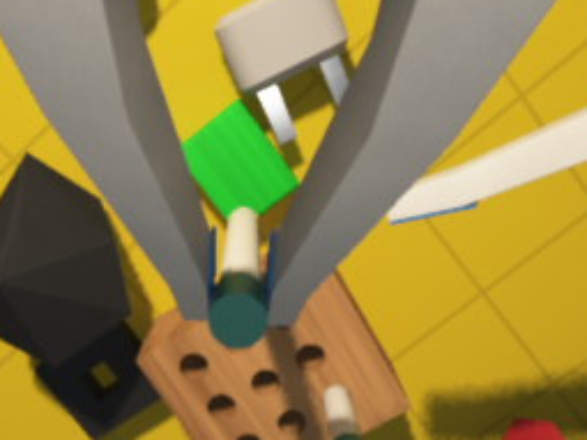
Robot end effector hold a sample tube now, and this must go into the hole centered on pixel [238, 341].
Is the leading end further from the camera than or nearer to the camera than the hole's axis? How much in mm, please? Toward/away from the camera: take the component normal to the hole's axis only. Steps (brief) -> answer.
Leading end at (243, 222), hole at (238, 341)
Gap along the axis ≈ 10.4 mm
Pushed straight in, it lands at (244, 215)
Its miss has a component of 125.4 px nearer to the camera
Scale that way ≈ 3.05 px/mm
Offset = 125.4 / 3.05 = 41.1 mm
Answer: nearer, 41.1 mm

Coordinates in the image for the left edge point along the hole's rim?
(223, 340)

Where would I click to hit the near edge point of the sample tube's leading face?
(244, 208)

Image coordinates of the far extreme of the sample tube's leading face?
(242, 236)

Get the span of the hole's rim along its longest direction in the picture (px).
30 px

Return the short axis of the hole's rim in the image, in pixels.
28 px

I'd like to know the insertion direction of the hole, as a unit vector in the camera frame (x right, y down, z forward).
[0.00, -0.38, 0.92]

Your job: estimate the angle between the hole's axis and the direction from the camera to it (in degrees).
20°

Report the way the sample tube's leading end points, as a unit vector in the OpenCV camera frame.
[0.00, -0.38, 0.92]

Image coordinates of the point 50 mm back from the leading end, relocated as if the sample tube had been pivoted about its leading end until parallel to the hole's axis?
(241, 264)

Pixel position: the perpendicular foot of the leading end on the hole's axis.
(237, 352)

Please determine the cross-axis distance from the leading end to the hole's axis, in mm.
41.1 mm
